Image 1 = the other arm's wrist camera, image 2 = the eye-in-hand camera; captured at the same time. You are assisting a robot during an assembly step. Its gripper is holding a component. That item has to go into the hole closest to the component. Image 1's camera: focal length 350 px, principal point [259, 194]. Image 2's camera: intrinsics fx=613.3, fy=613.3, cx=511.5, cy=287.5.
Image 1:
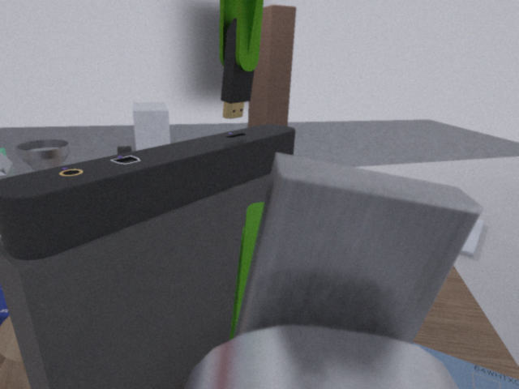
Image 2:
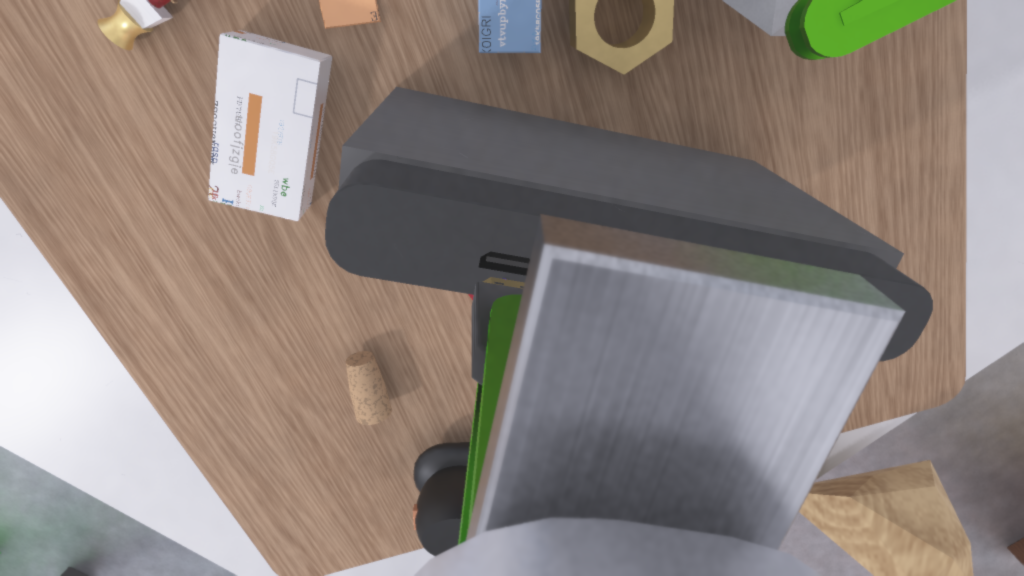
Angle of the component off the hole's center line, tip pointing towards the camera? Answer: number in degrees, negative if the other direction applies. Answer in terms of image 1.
-5

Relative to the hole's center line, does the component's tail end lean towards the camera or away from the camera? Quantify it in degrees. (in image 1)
towards, 5°

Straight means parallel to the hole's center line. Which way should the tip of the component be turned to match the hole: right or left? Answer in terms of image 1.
Right

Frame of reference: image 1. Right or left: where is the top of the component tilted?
right

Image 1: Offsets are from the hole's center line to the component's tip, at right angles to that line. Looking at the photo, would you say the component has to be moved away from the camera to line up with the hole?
No

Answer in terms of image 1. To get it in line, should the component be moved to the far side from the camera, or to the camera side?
To the camera side, 1 mm.
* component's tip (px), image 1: [233, 117]
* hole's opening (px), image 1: [236, 135]
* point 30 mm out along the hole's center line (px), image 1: [237, 80]
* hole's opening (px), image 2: [507, 263]
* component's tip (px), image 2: [509, 288]
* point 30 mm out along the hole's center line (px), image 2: [513, 319]
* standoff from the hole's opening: 0.010 m
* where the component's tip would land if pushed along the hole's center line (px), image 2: [507, 271]
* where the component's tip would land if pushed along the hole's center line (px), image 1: [233, 135]

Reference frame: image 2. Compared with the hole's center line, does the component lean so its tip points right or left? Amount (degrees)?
left, 2°
